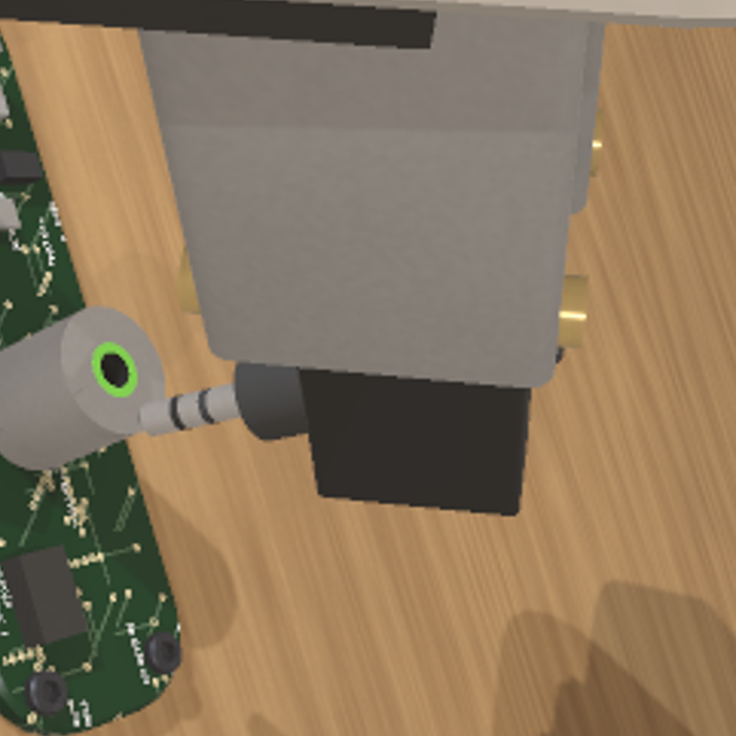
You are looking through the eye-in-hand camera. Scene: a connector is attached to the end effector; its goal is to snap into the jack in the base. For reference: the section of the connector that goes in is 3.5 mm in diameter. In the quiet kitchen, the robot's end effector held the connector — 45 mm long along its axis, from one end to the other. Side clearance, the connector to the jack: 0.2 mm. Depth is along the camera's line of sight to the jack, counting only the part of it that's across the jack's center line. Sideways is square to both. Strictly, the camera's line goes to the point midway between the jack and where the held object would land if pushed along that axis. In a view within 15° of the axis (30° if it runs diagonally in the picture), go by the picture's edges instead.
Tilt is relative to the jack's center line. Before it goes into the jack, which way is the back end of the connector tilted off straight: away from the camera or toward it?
The back end is tilted 7.5° away from the camera.

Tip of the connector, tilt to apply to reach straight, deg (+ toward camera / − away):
-7.5°

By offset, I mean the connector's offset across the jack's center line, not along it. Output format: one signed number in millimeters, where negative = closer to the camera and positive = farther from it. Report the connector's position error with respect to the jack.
-6.5

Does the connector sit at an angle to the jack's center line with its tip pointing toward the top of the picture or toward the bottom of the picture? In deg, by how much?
up, 8.4°

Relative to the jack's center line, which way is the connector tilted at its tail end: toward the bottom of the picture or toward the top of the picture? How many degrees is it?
down, 8.4°

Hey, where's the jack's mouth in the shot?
x=114, y=370

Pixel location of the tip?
x=146, y=420

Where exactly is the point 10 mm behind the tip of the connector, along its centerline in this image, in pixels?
x=227, y=402

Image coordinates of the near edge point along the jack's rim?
x=102, y=375

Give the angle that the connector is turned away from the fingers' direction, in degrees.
63.5°

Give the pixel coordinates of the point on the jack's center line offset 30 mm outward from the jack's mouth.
x=318, y=276

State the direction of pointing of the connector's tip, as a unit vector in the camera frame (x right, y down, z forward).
[-0.88, 0.16, 0.46]

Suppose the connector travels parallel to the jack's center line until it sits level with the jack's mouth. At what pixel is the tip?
x=99, y=440
